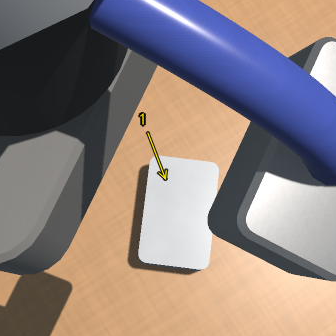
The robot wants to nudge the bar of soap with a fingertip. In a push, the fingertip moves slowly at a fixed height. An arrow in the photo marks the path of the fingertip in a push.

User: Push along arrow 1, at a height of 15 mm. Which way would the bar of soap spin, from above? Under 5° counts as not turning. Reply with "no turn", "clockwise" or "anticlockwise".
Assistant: no turn
